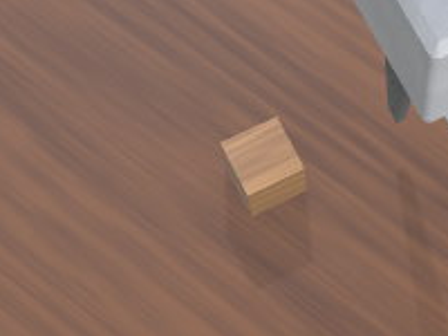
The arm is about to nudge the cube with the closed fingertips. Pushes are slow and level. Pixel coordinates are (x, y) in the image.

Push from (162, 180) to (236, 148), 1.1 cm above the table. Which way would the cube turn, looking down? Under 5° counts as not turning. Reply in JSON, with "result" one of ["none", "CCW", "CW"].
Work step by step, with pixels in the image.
In the image, it goes mostly right.
The center of mass is at (264, 167).
The push's line passes above the center of mass.
Pushing right, above the center of mass, turns it clockwise.
Answer: {"result": "CW"}
